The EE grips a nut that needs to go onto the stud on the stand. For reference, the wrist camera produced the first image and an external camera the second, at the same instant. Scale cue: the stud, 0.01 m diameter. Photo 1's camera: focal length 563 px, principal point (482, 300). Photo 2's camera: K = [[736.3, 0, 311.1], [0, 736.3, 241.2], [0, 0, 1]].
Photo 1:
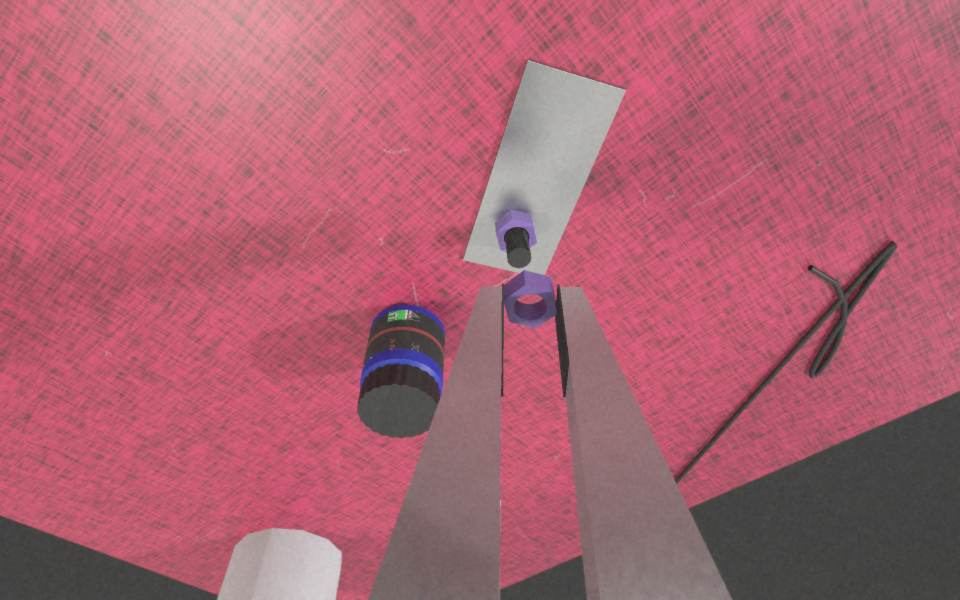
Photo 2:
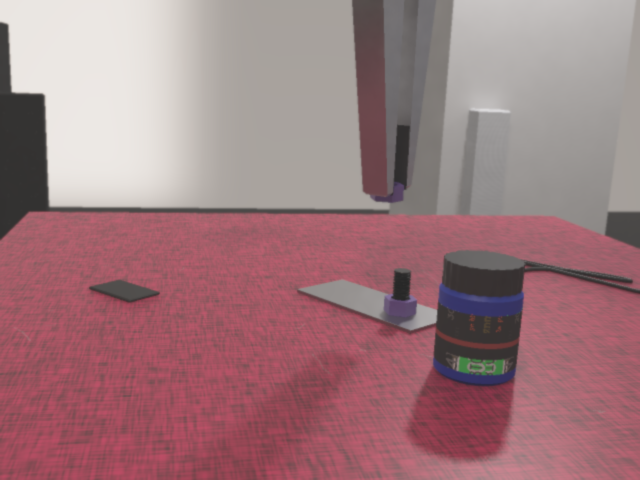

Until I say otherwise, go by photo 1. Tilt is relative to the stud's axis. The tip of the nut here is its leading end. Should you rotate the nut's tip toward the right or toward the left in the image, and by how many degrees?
Toward the left, 3°
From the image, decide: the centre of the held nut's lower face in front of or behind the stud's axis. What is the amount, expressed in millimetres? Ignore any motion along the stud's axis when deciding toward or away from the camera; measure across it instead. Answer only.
12.4 mm in front
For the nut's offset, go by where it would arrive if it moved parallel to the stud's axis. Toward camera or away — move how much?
12.4 mm away from the camera.
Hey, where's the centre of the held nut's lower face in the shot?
(529, 291)
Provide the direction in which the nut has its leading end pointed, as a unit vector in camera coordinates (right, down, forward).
[0.03, -0.62, 0.78]
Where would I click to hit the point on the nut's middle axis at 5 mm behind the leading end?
(530, 300)
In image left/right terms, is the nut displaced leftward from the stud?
No
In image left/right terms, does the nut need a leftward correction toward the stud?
Yes
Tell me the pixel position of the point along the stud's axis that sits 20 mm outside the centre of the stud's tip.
(523, 289)
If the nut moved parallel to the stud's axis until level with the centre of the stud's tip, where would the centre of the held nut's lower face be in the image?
(520, 231)
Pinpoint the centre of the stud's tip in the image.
(519, 258)
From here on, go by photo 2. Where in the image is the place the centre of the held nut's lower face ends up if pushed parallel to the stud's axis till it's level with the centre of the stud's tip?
(382, 266)
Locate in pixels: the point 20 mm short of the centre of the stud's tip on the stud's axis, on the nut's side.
(405, 234)
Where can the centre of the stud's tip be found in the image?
(402, 270)
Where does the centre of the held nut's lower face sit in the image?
(386, 199)
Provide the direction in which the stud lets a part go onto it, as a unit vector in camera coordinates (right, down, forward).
[-0.04, 0.97, 0.22]
